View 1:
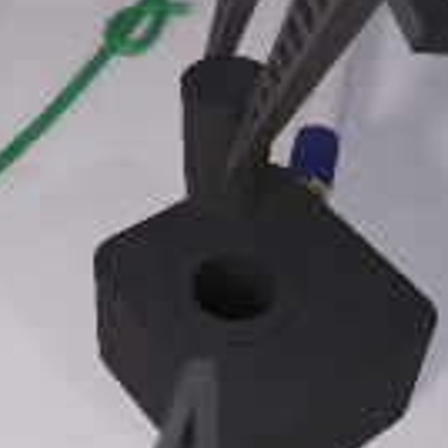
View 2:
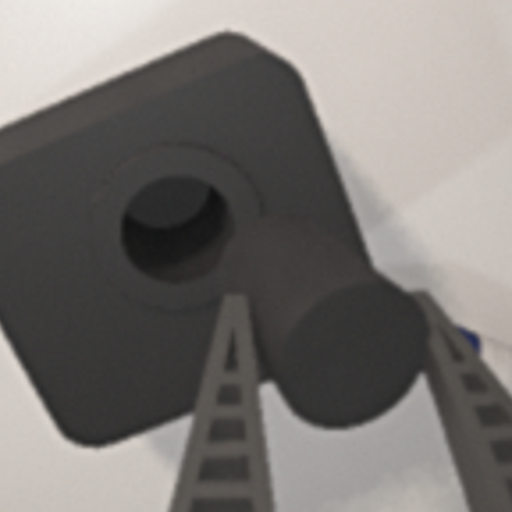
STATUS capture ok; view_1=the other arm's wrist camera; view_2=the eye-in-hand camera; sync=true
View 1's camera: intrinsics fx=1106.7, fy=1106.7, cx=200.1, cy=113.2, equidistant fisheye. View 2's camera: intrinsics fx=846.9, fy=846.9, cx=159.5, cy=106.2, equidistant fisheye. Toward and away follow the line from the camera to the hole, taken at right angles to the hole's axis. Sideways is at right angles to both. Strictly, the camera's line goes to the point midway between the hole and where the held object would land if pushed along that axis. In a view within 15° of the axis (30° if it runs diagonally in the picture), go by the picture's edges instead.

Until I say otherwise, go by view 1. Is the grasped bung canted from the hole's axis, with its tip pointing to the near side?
Yes
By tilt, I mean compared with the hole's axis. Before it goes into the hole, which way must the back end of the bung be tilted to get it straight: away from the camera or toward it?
The back end must be tilted 7° toward the camera.
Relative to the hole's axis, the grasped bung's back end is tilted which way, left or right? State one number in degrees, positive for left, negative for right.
2
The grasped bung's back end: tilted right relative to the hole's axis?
No
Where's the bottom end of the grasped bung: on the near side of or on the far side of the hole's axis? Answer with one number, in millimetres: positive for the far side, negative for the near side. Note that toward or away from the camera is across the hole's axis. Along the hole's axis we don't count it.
16.5
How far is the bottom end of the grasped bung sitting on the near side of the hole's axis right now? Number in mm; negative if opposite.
-16.5
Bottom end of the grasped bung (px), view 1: (225, 192)
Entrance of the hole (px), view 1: (233, 287)
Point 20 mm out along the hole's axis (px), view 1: (237, 244)
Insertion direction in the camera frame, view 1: [-0.04, 0.73, 0.68]
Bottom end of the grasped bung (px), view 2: (274, 268)
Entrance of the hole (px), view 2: (177, 230)
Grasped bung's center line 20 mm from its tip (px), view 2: (311, 309)
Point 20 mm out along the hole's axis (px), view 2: (187, 263)
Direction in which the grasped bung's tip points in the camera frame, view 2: [-0.21, -0.19, 0.96]
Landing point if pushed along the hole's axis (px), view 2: (252, 230)
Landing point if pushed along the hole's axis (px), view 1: (221, 244)
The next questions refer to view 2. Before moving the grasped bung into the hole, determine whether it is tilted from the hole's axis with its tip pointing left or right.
Left
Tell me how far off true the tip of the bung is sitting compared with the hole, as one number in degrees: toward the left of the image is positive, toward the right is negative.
7°
